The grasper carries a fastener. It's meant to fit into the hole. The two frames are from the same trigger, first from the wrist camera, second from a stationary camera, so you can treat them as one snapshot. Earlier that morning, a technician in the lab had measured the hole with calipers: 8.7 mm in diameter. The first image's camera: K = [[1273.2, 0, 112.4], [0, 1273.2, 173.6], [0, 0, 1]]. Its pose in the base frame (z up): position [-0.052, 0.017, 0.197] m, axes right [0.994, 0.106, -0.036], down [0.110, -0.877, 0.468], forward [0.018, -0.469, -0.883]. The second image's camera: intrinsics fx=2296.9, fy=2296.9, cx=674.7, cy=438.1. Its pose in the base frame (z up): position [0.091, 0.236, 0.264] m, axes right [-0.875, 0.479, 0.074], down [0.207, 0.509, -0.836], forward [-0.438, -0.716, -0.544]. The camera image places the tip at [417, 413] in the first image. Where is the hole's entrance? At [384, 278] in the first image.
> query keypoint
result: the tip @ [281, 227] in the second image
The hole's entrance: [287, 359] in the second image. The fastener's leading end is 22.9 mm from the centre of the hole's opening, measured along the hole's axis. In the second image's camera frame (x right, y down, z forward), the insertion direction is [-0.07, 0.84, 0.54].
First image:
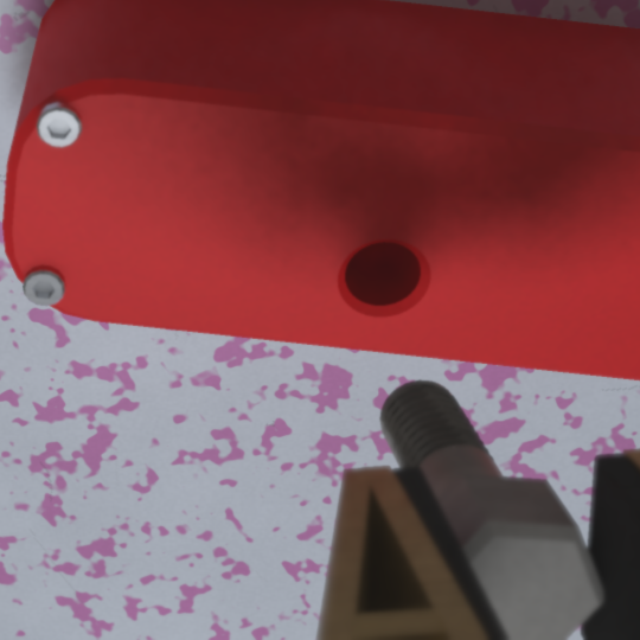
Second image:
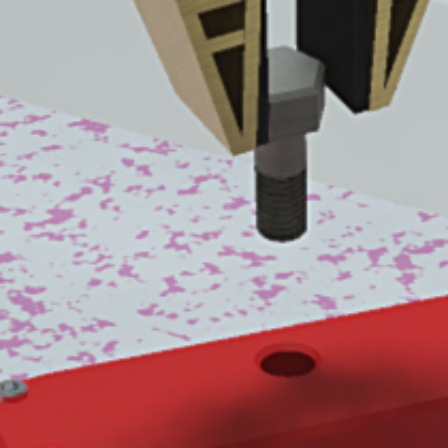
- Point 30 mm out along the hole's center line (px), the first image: [432, 452]
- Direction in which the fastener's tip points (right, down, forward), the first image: [-0.04, -0.31, 0.95]
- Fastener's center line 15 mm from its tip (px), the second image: [280, 148]
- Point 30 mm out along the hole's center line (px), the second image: [284, 189]
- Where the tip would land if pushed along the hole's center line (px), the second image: [284, 356]
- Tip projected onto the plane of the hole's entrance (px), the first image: [382, 287]

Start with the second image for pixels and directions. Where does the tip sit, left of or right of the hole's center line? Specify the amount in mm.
0.5 mm left

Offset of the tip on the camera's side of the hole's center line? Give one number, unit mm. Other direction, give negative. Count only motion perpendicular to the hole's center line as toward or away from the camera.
-1.1

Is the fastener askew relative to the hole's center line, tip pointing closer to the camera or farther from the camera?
Farther

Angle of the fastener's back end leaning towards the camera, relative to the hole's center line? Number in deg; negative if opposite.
11

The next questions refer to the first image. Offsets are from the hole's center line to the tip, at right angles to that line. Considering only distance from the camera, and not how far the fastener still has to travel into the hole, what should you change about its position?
Move it closer to the camera

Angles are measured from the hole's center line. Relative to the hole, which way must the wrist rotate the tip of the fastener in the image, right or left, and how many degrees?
Right, 7 degrees

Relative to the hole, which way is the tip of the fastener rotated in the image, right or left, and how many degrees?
Left, 7 degrees
